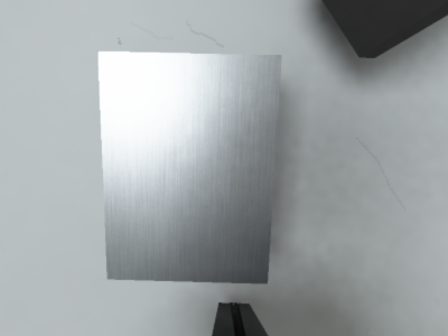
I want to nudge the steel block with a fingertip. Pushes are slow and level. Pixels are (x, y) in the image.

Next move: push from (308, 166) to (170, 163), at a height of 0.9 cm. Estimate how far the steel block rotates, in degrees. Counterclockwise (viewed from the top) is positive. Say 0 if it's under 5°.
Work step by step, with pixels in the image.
In the image, it goes mostly left.
The center of mass is at (192, 167).
The push's line passes through the center of mass.
Pushing left, through the center of mass, slides it with almost no turn.
Answer: 0
